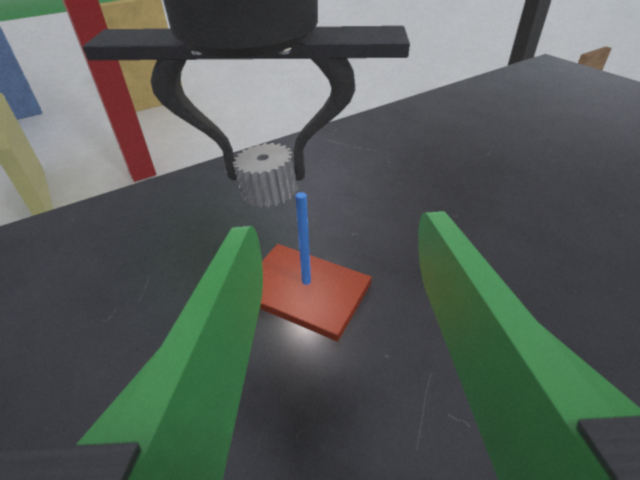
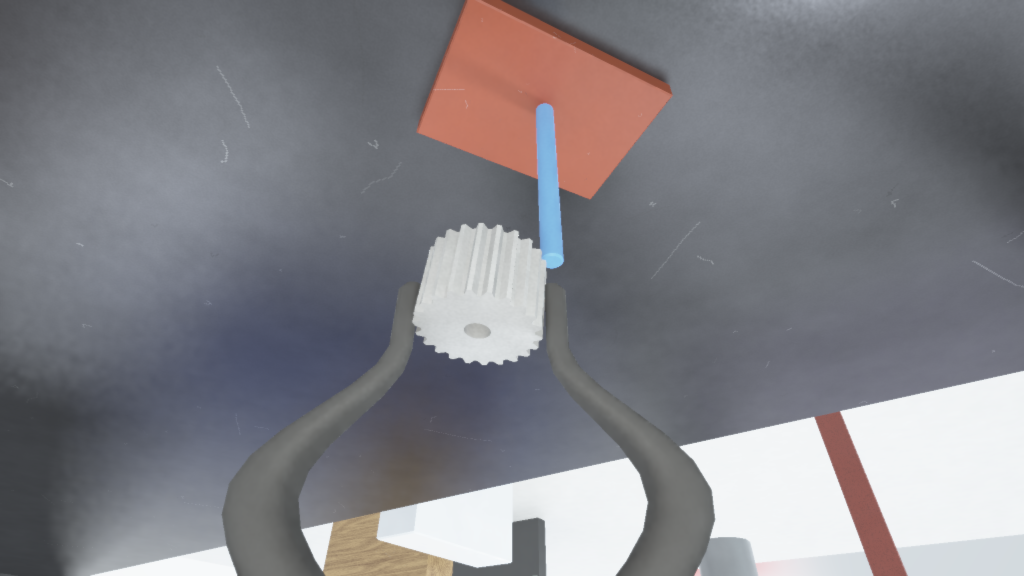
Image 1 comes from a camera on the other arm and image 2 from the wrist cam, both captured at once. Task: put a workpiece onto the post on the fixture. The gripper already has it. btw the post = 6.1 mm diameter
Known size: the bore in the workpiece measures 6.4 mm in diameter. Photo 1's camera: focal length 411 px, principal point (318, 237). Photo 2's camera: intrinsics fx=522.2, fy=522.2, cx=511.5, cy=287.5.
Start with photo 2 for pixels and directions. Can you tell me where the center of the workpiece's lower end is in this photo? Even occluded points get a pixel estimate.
(487, 266)
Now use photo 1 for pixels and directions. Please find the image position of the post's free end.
(300, 195)
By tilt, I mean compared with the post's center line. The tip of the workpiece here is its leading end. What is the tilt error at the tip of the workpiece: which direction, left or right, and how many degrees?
Right, 4°
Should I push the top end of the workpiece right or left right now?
Right
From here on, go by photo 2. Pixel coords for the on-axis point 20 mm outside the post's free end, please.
(555, 324)
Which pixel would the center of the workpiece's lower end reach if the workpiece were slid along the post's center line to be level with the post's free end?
(487, 259)
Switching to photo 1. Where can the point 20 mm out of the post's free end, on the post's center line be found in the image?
(298, 163)
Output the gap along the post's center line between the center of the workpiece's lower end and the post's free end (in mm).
2 mm
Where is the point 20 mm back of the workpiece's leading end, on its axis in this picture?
(262, 158)
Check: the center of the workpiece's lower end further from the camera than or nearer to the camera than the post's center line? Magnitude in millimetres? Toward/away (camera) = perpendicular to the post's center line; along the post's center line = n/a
Further, 3 mm
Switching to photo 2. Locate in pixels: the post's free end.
(552, 262)
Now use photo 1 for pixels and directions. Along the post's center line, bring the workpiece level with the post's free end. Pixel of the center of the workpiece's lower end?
(270, 193)
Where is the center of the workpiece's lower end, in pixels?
(269, 190)
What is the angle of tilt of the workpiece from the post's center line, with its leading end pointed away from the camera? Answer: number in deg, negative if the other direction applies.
-1
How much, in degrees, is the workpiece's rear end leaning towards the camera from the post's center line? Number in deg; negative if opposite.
-1
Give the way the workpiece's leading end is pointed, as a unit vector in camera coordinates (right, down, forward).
[0.10, 0.75, 0.65]
